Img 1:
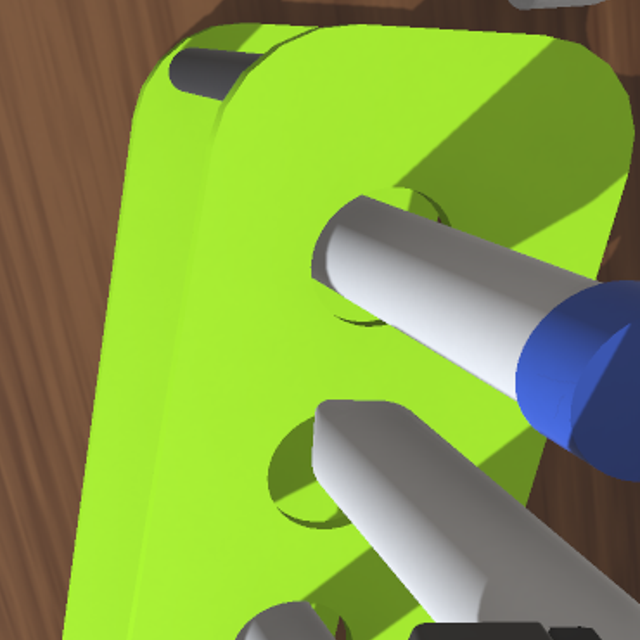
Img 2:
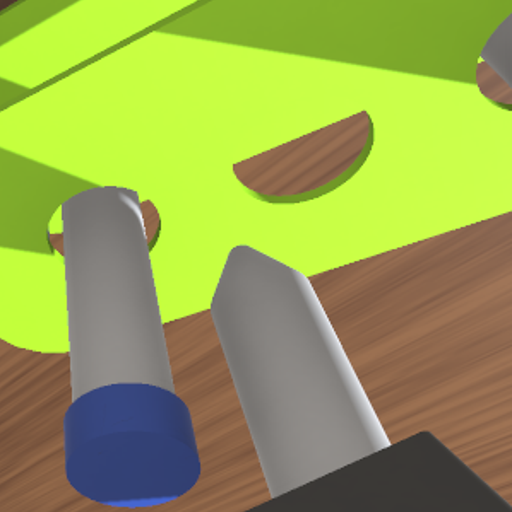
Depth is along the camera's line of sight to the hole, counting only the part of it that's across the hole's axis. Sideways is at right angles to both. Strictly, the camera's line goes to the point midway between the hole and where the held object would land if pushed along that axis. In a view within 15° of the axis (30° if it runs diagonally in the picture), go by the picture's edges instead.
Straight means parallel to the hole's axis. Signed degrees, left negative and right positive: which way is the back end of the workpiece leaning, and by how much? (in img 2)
+2°
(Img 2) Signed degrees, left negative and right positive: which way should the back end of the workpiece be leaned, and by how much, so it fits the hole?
-2°
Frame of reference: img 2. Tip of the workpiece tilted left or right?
Left
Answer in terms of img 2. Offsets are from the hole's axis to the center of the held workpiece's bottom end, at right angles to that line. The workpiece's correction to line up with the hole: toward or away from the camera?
Toward
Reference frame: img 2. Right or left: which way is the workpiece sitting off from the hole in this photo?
left
